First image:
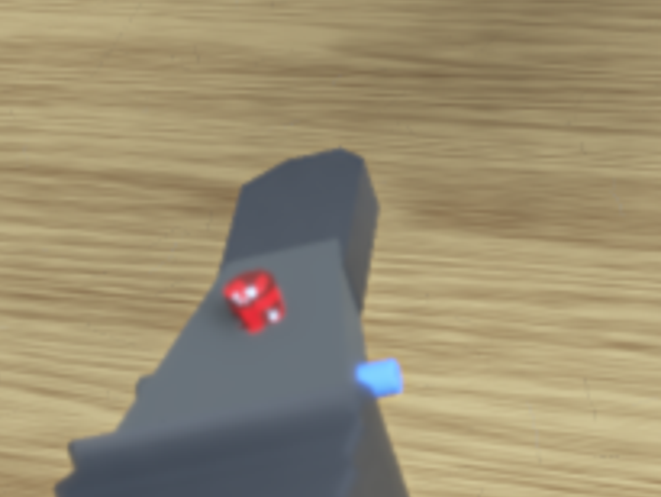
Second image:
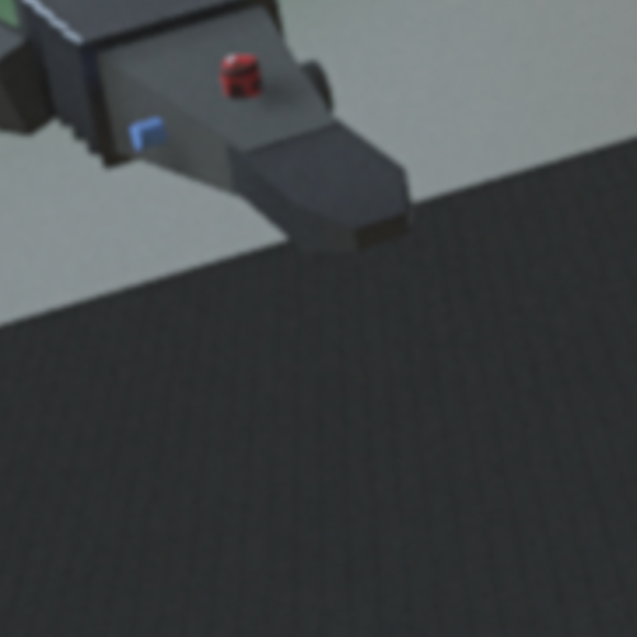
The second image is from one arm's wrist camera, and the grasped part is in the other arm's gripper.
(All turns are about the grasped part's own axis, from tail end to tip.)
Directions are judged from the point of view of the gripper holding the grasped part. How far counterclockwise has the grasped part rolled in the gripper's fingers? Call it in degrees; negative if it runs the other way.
17

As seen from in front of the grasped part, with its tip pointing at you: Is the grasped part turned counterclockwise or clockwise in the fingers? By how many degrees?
Clockwise, 17 deg

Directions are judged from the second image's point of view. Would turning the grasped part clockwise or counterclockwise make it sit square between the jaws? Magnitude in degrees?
Counterclockwise, 17 deg

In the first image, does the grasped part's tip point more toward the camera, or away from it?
Away
